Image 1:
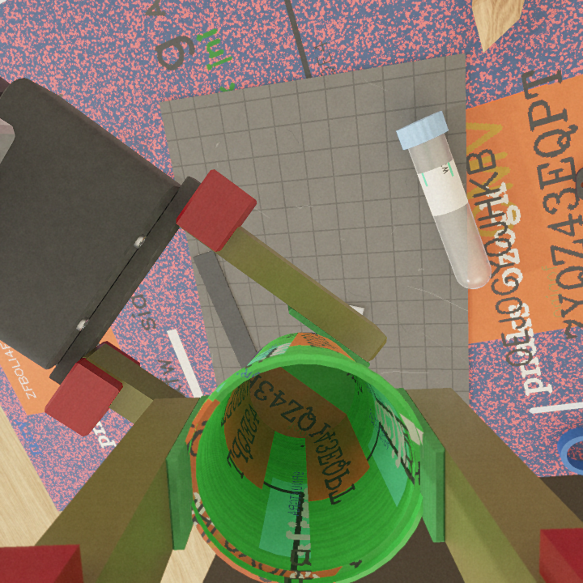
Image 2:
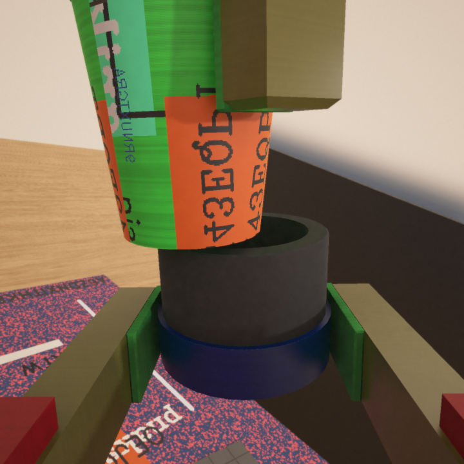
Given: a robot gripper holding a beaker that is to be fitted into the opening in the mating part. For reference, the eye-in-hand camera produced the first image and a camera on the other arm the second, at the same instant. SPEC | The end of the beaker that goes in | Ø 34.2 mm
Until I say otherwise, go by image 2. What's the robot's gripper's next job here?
Shift the beaker 0.0132 m right and 0.0107 m away from the camera. Then slide it straight in.
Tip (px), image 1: [302, 386]
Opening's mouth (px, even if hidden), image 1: [307, 435]
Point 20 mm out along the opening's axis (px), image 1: [309, 465]
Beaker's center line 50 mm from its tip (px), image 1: [305, 463]
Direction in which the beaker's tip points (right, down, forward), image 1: [0.01, -0.13, 0.99]
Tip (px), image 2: [193, 229]
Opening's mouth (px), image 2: [242, 229]
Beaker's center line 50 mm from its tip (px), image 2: [181, 12]
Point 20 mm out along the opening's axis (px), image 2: [240, 158]
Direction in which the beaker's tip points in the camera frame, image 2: [0.03, 0.97, 0.26]
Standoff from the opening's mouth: 0.0031 m
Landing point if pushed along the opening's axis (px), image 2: [193, 241]
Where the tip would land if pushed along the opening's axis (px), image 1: [301, 383]
